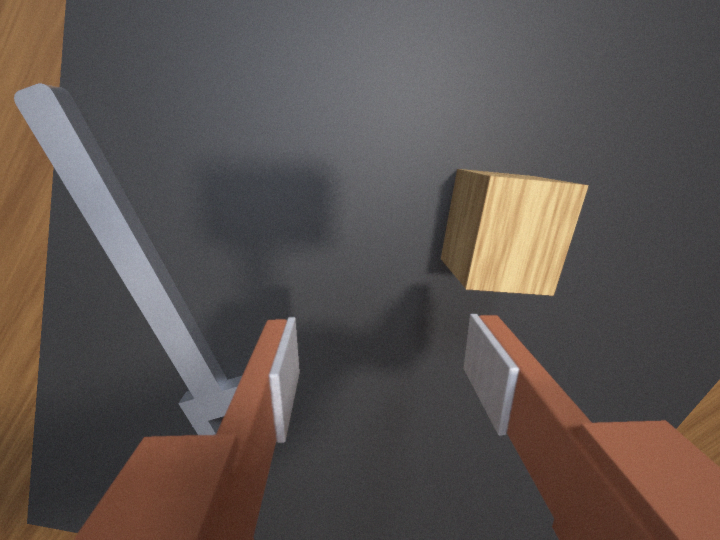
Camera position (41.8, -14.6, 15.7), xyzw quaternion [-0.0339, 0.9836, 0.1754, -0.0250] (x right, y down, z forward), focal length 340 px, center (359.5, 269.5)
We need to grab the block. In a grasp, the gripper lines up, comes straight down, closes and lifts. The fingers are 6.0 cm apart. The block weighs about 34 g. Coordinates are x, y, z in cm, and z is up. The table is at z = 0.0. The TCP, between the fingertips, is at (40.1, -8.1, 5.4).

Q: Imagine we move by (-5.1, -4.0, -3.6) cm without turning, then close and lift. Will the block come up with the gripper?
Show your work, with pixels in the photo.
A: Open fingertips: (433, 220) and (574, 219)
Their height above the table: 1.8 cm
Way in: clear.
The fingers overlap it by 1.9 cm from their tips.
Width at the pads: 3.7 cm
Once gripped, the pads press on it head-on.
Weight: about 34 g
Center of mass: (502, 228), 0.3 cm horizontally from the middle of where it's gripped
The pads can hold that.
Answer: Yes

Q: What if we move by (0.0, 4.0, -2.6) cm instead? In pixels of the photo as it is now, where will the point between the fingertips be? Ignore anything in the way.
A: (368, 387)

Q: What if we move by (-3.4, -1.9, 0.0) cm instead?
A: (487, 299)

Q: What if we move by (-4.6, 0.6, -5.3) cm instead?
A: (460, 301)

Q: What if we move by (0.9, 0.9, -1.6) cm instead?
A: (354, 341)

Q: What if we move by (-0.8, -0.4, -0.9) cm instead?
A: (401, 323)

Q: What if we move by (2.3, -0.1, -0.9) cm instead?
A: (319, 324)

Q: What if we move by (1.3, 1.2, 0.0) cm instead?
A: (343, 371)
